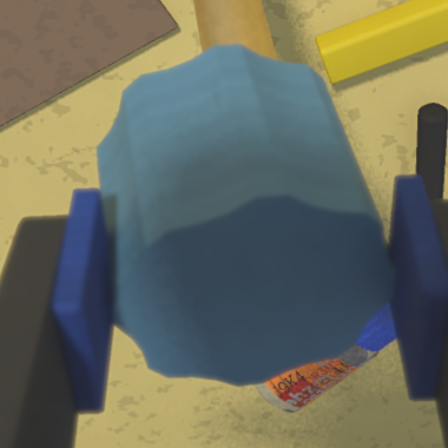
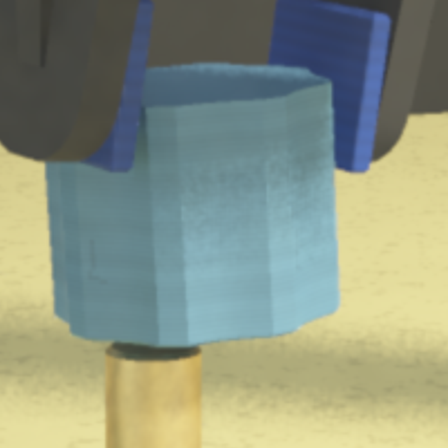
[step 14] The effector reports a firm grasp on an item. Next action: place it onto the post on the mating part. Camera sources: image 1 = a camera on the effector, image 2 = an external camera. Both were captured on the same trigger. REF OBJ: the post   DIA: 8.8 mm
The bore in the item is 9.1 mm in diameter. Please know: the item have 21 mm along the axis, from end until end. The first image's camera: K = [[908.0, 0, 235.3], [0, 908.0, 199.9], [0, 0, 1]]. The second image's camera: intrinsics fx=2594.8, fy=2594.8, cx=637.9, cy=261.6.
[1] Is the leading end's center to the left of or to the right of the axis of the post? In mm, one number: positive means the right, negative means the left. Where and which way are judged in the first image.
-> -4.0
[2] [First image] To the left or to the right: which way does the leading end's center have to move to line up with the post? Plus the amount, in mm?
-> right, 4.0 mm
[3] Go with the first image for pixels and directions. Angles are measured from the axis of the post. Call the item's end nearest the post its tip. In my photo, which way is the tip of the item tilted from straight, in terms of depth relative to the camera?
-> Toward the camera
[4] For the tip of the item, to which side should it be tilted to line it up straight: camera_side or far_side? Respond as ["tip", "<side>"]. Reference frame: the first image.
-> ["tip", "far_side"]
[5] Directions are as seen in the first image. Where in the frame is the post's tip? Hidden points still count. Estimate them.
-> x=256, y=135
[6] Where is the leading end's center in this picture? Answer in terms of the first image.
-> x=220, y=146
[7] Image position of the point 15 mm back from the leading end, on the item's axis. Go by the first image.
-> x=246, y=249
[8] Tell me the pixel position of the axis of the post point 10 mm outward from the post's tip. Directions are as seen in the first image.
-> x=270, y=198
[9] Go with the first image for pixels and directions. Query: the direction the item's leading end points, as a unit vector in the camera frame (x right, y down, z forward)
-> [-0.18, -0.69, 0.70]
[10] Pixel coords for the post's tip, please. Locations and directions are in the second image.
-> x=153, y=345
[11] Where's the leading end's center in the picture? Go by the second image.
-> x=198, y=313
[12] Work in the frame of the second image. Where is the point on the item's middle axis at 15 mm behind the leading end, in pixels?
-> x=189, y=153
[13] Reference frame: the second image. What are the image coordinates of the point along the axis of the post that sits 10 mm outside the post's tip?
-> x=153, y=238
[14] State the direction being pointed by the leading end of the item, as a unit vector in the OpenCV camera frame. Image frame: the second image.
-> [0.02, 0.98, 0.22]
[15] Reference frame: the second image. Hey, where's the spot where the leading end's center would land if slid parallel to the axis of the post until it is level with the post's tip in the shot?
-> x=198, y=340
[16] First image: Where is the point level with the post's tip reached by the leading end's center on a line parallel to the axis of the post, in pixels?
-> x=217, y=130
